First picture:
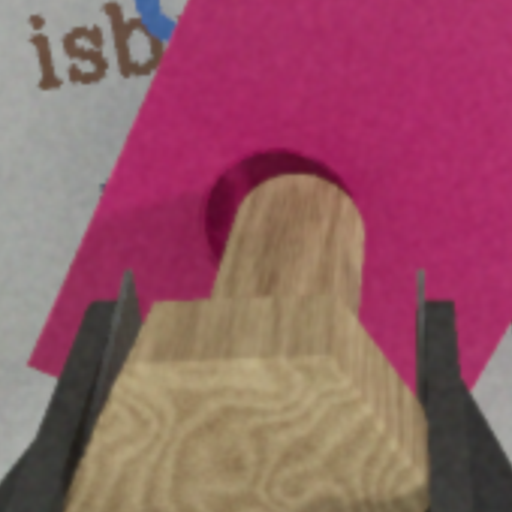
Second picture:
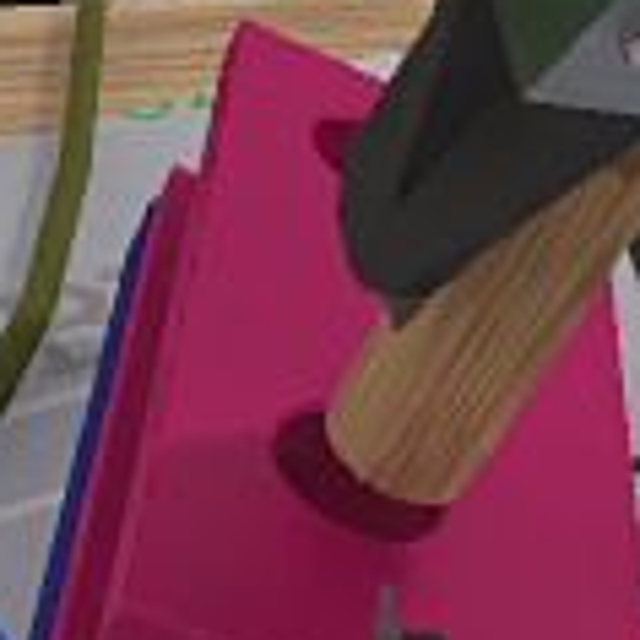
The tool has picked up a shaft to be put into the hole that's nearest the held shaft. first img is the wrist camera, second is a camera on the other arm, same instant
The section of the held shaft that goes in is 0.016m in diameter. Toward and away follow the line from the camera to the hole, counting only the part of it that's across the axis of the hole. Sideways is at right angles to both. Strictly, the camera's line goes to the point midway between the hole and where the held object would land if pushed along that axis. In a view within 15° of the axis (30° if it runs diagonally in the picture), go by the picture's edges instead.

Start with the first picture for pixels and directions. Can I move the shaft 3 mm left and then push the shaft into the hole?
Not yet. Tilt the shaft's rear end 3° right and 3° toward the camera, pivoting on its tip. Then make that move, and guide it straight in.
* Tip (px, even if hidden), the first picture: (299, 232)
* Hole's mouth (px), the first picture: (278, 224)
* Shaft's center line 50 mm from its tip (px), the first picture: (256, 460)
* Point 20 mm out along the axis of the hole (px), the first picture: (271, 286)
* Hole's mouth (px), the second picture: (359, 470)
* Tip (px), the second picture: (395, 449)
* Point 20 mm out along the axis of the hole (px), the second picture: (452, 319)
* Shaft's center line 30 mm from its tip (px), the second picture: (538, 221)
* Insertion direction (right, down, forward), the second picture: [-0.38, 0.67, 0.63]
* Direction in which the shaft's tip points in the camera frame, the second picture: [-0.35, 0.63, 0.69]
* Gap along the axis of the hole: 3 mm
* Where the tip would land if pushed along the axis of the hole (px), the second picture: (381, 471)
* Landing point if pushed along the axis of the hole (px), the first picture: (299, 224)
